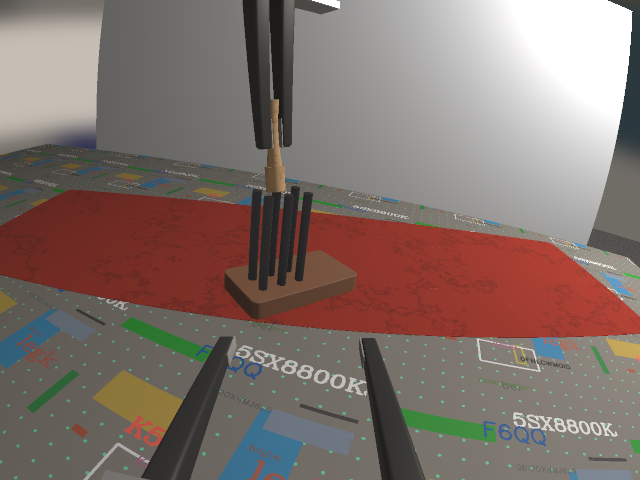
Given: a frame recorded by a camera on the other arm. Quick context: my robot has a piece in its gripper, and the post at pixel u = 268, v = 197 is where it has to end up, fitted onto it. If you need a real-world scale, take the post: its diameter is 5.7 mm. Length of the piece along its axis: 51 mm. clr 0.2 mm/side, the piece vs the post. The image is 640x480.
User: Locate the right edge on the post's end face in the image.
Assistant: (273, 197)

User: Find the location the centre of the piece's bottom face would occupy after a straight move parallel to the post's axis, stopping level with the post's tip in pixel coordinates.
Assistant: (275, 195)

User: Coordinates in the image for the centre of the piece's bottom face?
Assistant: (275, 190)

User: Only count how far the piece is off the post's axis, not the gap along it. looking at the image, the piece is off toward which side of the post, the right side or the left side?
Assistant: the right side

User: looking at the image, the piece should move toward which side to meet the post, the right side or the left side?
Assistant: the left side

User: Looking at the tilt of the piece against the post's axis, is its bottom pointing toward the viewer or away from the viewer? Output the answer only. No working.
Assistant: toward

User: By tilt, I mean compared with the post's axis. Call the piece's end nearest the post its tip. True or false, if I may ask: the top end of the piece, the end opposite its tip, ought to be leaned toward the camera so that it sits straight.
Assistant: True

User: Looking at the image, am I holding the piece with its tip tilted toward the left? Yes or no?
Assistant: No

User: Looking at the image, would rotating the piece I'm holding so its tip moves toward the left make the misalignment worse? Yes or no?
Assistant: No

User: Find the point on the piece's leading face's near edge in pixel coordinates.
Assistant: (275, 192)

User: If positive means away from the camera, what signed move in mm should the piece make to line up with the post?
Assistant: -3.7 mm

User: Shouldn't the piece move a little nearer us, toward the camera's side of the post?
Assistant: Yes

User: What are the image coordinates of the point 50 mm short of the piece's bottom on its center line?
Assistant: (271, 102)

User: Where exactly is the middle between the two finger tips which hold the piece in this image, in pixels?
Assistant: (274, 147)
